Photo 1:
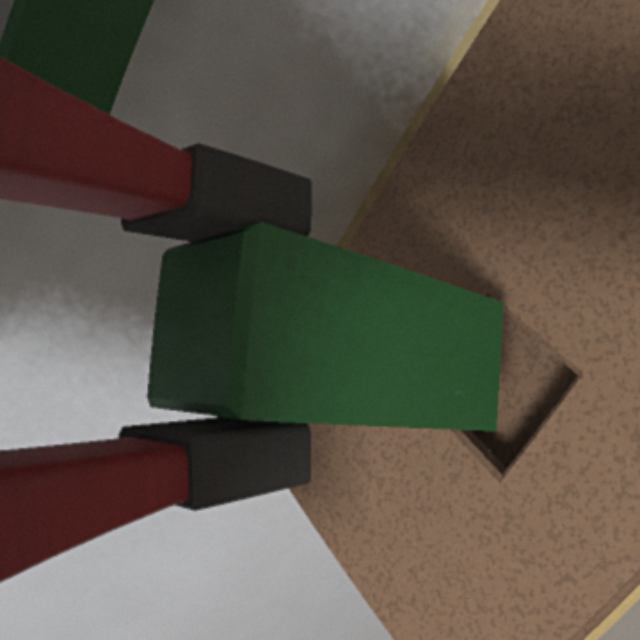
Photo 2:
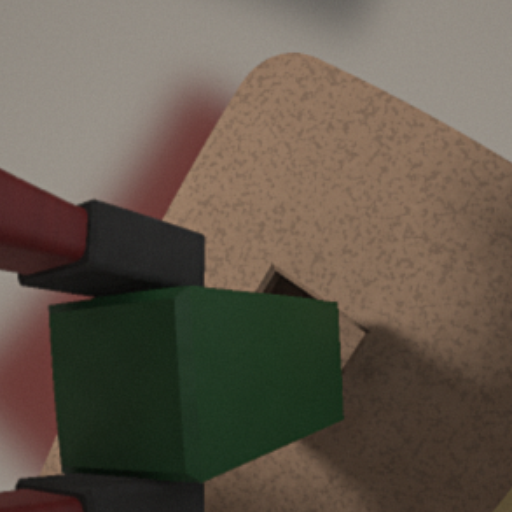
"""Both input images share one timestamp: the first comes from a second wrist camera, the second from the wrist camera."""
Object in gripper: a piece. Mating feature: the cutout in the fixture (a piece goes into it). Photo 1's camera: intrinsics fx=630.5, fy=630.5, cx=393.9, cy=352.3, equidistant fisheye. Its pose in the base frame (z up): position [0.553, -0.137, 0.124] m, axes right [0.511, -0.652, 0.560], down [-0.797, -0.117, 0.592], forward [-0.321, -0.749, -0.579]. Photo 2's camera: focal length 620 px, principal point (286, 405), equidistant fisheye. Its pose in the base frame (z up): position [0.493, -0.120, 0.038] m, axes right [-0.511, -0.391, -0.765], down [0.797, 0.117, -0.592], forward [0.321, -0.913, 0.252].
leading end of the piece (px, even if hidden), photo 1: (452, 366)
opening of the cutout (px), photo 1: (494, 385)
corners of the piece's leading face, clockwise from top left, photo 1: (414, 316), (500, 311), (494, 423), (408, 417)
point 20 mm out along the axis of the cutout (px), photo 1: (423, 375)
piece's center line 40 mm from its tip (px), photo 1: (258, 333)
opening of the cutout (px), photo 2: (287, 348)
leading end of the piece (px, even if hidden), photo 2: (289, 362)
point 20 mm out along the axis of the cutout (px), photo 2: (240, 352)
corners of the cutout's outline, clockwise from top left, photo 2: (273, 270), (363, 333), (302, 427), (219, 362)
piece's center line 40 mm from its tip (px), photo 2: (162, 381)
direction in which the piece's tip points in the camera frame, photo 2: [0.39, -0.12, 0.91]
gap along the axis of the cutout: 7.9 mm
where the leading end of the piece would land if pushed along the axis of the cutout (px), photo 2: (305, 360)
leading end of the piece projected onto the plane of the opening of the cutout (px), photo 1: (478, 371)

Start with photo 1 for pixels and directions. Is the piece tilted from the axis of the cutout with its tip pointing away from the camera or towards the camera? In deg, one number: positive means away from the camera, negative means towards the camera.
0.0

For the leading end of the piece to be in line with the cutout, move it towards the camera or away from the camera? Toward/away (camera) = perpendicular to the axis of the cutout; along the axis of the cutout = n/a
towards

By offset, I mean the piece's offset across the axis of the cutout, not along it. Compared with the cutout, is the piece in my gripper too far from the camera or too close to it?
It's too far from the camera.
